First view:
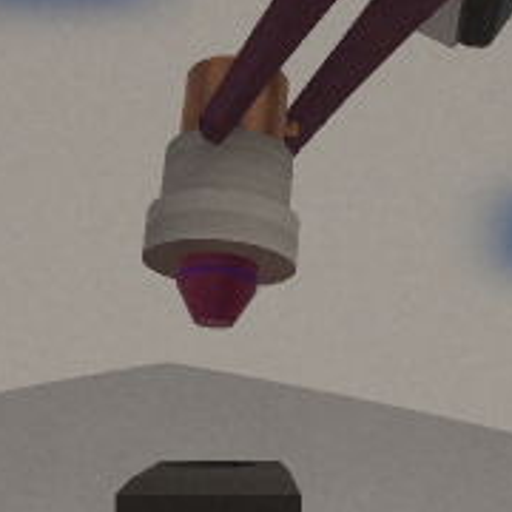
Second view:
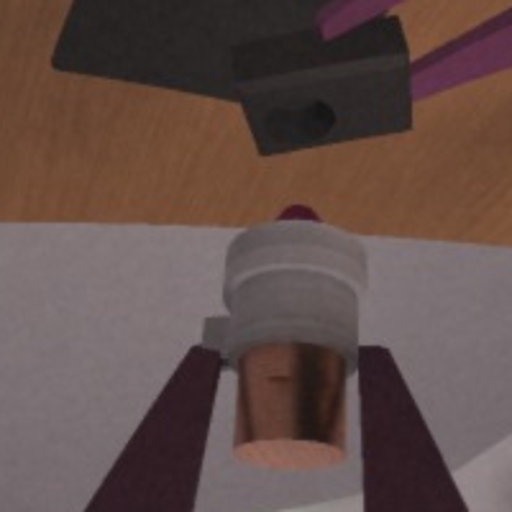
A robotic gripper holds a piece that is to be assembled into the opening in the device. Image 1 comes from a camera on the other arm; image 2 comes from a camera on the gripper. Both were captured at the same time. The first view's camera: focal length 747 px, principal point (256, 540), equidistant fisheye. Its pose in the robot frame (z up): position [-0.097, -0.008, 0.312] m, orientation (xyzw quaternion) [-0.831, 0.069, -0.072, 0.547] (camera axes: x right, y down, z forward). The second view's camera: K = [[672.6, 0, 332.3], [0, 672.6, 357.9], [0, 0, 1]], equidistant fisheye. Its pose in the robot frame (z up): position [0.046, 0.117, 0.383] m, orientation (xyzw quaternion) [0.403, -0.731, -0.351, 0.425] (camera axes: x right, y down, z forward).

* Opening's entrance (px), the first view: (211, 464)
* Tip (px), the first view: (213, 323)
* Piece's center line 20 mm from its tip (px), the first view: (222, 228)
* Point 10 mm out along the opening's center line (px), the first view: (210, 412)
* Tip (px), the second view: (298, 215)
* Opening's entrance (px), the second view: (299, 122)
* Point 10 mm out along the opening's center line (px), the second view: (304, 153)
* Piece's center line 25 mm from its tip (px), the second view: (294, 313)
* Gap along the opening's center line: 27 mm
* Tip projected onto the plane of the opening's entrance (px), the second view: (287, 123)
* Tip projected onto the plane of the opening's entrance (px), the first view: (213, 463)

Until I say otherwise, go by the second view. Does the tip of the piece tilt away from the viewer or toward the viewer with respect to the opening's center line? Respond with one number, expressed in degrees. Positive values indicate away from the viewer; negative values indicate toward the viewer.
3.9

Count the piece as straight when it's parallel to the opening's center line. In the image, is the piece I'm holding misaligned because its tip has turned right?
Yes

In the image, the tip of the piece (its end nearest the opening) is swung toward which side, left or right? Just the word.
right

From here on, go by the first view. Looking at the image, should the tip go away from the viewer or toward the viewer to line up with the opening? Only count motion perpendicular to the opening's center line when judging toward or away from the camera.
Toward
